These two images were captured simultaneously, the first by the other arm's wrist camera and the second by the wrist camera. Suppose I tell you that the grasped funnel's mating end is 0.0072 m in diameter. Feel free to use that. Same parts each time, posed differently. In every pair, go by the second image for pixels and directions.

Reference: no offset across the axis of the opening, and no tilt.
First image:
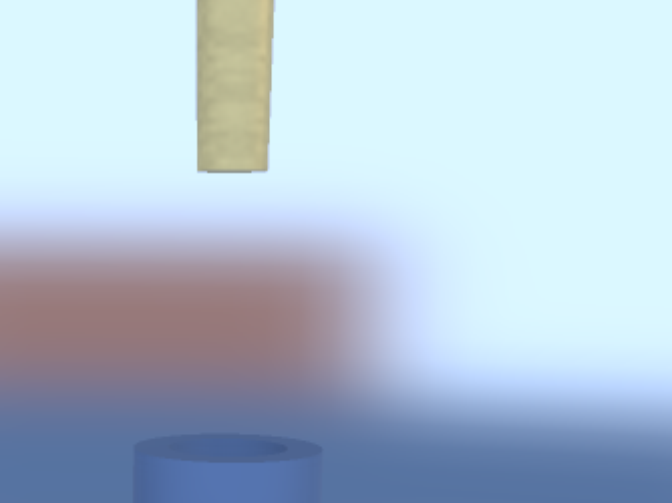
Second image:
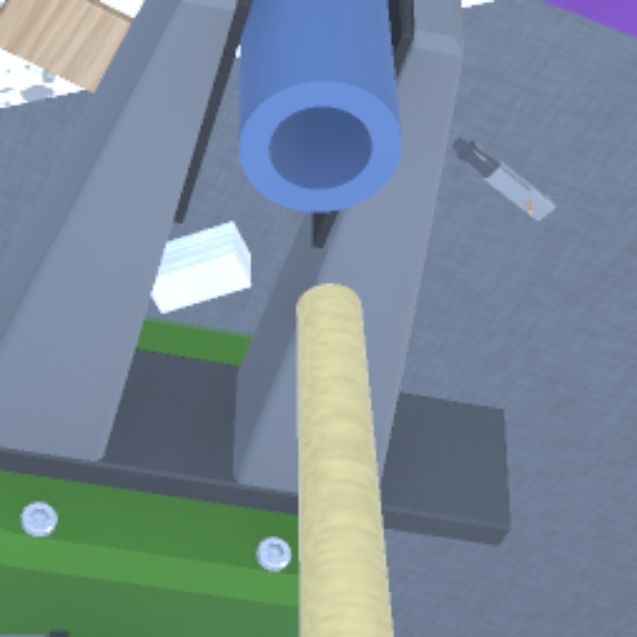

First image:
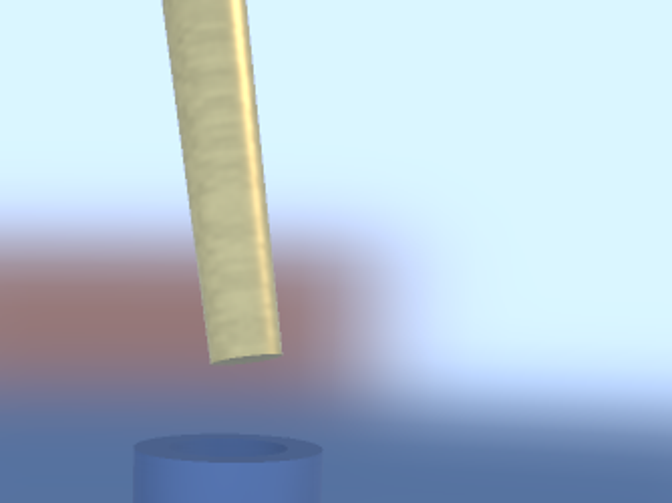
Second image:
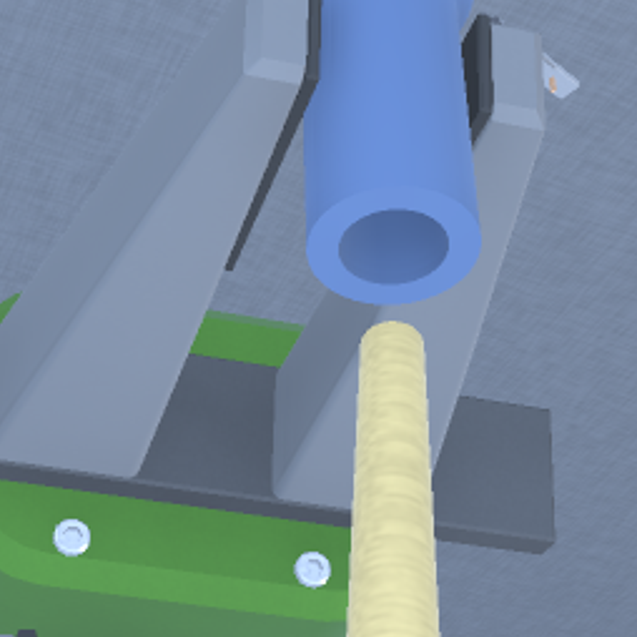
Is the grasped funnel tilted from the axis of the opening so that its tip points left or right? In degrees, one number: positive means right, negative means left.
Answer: 2.0

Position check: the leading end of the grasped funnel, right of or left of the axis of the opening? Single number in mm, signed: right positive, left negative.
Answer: -1

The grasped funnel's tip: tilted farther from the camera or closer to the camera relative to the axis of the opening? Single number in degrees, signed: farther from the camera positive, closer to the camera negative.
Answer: 13.4

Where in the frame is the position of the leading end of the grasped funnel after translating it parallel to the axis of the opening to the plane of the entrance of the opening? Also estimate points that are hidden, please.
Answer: (388, 281)

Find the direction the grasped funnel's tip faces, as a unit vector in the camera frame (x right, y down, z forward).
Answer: [0.07, -0.67, 0.74]

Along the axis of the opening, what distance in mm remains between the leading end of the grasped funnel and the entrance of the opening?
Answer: 8 mm
